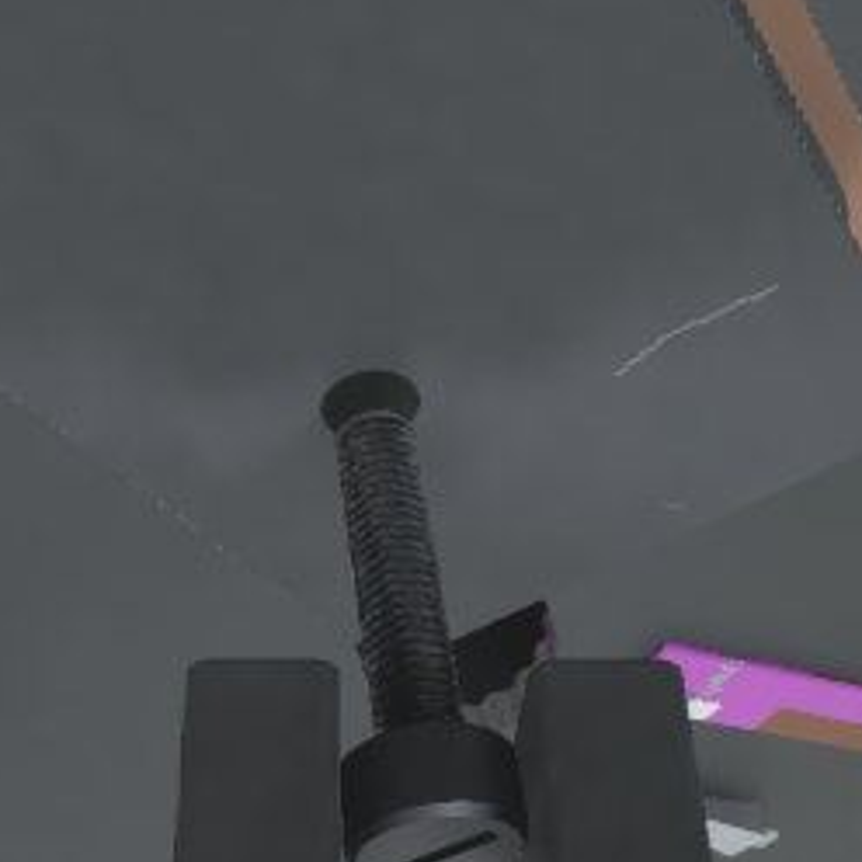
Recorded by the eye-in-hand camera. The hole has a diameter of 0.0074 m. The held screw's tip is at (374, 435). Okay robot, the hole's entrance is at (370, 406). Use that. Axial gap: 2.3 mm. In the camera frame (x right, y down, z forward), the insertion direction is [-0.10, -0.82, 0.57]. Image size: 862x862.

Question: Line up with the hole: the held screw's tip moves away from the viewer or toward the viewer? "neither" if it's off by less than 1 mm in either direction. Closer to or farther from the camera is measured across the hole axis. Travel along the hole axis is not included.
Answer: neither

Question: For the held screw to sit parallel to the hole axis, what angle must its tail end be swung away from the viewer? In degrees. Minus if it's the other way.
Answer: 0
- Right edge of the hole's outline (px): (420, 398)
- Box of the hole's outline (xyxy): [320, 370, 420, 440]
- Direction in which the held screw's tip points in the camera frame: [-0.10, -0.82, 0.57]
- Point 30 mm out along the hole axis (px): (425, 761)
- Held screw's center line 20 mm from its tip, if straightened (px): (409, 663)
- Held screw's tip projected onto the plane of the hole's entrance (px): (370, 411)
